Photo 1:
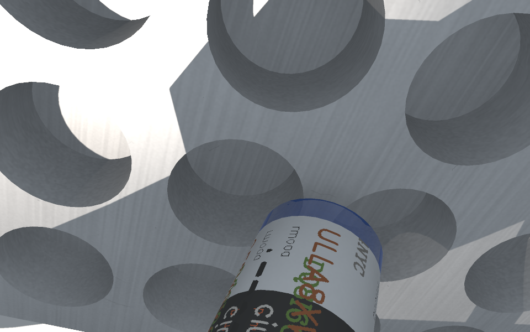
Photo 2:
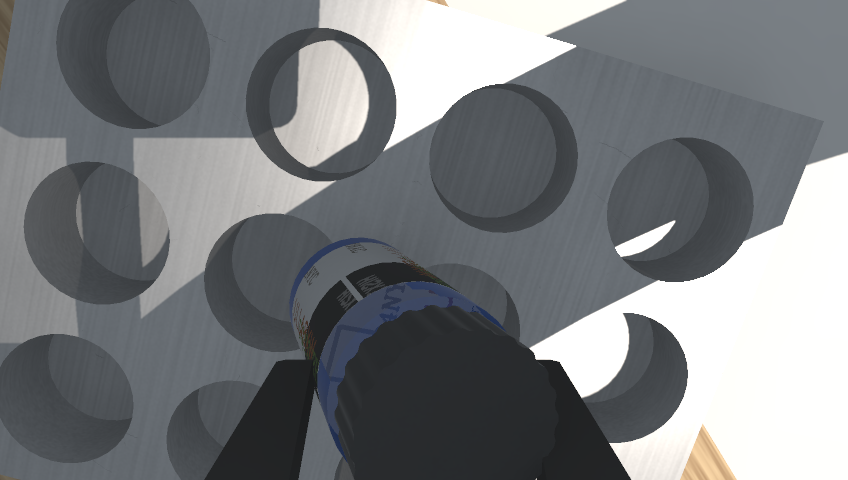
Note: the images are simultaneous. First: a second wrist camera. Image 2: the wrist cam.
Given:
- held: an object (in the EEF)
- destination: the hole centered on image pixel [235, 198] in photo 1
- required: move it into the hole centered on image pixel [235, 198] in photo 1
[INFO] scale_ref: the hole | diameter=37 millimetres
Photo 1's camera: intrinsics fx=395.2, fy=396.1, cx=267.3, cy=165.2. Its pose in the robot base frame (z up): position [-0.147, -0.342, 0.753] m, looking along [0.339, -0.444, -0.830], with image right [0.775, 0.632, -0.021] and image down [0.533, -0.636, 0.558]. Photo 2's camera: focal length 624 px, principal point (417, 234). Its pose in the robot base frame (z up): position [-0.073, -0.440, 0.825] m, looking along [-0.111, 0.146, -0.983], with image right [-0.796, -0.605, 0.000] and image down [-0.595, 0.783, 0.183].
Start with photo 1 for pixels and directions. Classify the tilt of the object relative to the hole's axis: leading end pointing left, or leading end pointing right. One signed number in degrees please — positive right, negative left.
17
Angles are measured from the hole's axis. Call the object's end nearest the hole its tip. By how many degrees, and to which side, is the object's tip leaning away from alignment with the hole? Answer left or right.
17 degrees, right
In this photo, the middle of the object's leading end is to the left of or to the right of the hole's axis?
right
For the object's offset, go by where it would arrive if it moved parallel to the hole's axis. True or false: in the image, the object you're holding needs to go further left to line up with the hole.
True
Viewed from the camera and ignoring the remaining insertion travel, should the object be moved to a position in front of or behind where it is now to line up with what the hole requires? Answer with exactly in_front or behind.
in_front
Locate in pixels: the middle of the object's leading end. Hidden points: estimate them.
(320, 242)
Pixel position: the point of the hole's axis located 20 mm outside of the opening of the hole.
(227, 252)
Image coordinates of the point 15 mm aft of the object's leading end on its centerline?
(307, 284)
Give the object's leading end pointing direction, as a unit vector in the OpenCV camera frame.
[0.32, -0.53, 0.78]
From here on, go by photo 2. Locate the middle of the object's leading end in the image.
(355, 301)
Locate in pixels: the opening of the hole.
(449, 332)
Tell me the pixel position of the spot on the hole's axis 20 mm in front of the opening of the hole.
(453, 361)
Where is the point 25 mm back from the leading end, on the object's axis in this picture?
(379, 332)
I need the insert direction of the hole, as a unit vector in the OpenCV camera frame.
[0.00, -0.18, 0.98]
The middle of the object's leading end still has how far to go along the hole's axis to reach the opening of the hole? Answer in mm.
5 mm
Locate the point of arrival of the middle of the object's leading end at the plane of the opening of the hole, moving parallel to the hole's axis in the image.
(357, 295)
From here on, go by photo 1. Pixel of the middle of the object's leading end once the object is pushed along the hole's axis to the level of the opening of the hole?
(319, 228)
